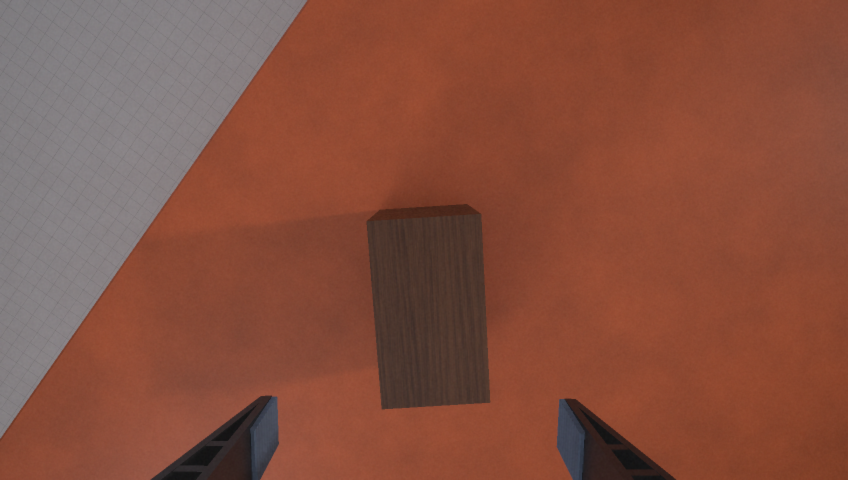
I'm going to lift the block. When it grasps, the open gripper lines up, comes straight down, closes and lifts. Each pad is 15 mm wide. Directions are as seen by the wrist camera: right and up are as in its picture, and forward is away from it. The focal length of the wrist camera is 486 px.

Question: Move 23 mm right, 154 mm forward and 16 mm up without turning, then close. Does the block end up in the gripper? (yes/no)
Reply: no

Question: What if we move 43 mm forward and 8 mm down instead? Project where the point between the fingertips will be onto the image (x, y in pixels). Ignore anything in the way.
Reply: (420, 401)

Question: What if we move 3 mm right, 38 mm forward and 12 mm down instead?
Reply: (428, 415)

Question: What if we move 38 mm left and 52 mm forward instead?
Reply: (325, 373)

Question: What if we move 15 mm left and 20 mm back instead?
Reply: (360, 450)

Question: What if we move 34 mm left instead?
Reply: (304, 421)

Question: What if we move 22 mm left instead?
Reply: (345, 420)
